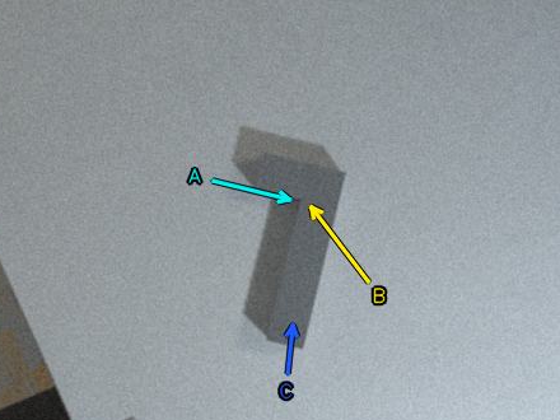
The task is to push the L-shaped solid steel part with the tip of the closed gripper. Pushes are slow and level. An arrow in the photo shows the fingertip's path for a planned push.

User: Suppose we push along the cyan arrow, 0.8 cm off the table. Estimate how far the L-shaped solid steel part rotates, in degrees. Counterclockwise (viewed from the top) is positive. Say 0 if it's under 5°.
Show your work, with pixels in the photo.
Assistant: The push goes from (213, 180) to (289, 199).
In the photo, it goes mostly right.
The center of mass is at (301, 239).
The push's line passes above the center of mass.
Pushing right, above the center of mass, turns it clockwise.
Answer: -19
